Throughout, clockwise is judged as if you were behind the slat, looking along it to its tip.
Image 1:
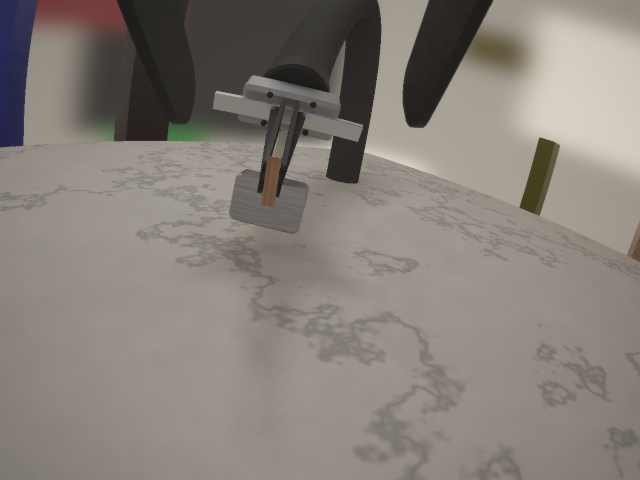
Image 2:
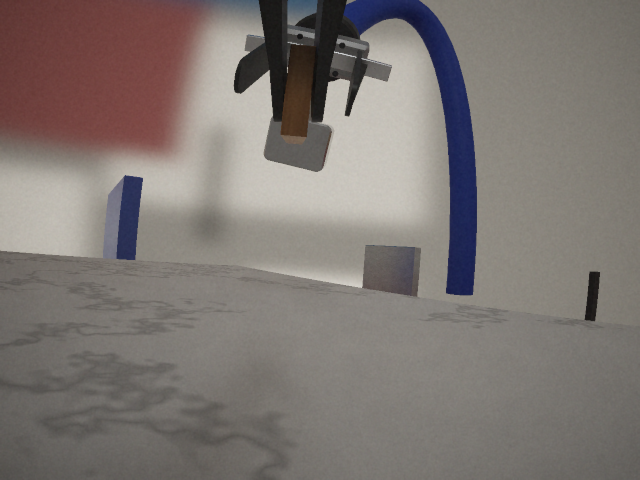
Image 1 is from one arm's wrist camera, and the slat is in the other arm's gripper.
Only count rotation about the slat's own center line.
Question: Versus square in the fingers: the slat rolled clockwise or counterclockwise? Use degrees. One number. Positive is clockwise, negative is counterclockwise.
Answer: 5

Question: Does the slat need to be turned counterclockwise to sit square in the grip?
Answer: yes

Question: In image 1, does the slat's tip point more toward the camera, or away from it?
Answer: toward
